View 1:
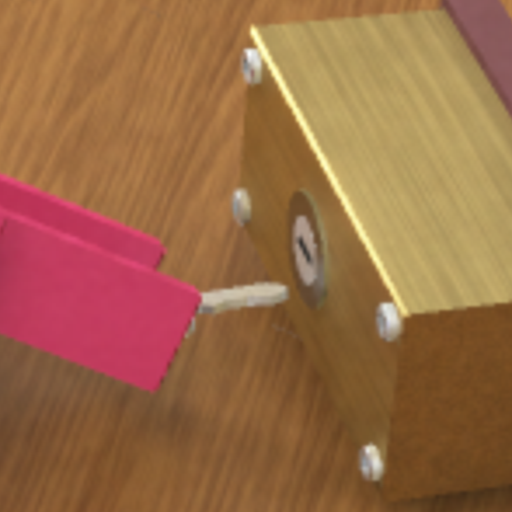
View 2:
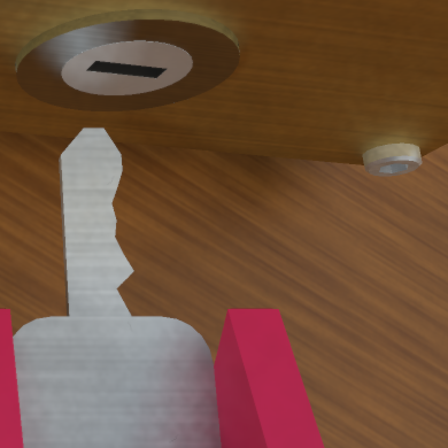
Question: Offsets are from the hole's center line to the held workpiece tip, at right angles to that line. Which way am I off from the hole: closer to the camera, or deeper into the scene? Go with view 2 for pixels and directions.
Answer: Deeper into the scene.
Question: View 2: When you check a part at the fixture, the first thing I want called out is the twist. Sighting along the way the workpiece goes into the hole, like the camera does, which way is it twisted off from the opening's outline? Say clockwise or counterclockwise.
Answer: counterclockwise
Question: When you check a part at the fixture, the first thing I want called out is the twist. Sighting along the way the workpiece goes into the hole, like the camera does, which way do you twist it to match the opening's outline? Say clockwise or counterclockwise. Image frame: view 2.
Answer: clockwise
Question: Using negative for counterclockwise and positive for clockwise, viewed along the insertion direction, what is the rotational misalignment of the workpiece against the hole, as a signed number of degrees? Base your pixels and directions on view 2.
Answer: -15°
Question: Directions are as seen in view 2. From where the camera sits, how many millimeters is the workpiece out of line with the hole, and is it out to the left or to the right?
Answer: 4 mm, to the left
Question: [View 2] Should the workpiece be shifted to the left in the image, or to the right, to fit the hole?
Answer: It should be shifted to the right.
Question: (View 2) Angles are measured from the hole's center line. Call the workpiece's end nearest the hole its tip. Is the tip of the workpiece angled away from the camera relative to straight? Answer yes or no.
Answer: no
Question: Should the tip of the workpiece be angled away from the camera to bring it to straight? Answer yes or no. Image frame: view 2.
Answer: yes
